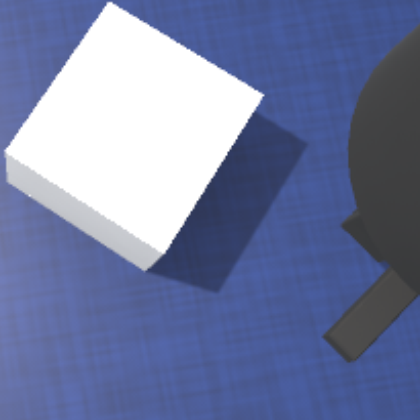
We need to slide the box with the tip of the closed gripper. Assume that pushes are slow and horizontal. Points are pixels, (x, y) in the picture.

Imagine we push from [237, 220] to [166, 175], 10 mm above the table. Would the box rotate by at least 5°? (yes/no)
no
